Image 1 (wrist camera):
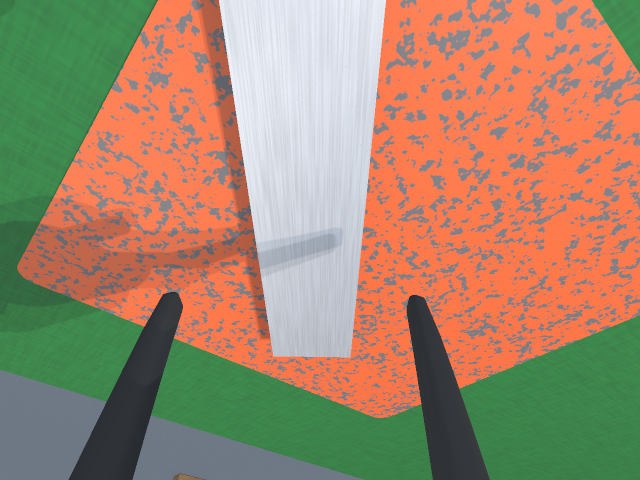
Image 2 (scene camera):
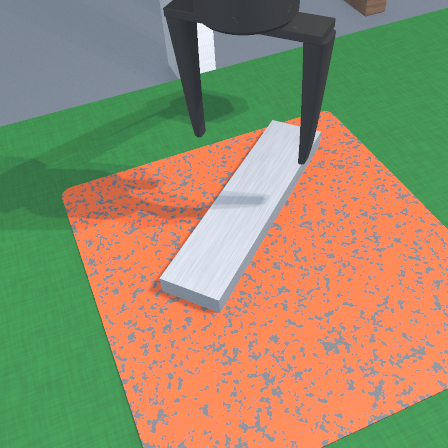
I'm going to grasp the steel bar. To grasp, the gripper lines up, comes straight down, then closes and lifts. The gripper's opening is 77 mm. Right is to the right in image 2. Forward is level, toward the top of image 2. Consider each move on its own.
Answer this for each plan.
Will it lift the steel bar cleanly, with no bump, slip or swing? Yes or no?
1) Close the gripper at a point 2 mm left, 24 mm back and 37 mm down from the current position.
No
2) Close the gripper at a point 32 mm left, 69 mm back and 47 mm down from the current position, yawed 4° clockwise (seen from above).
No
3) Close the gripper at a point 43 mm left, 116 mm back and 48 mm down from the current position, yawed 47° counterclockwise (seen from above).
No
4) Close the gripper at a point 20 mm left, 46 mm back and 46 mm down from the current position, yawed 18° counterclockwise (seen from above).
No
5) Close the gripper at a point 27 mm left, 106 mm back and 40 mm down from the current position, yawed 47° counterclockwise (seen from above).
No
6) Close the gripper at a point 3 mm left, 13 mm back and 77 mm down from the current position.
No
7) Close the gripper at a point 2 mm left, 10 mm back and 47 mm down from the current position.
Yes
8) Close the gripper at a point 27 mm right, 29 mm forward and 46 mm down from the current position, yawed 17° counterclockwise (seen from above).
No
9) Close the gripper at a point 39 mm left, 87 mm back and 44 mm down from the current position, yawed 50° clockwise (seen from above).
No
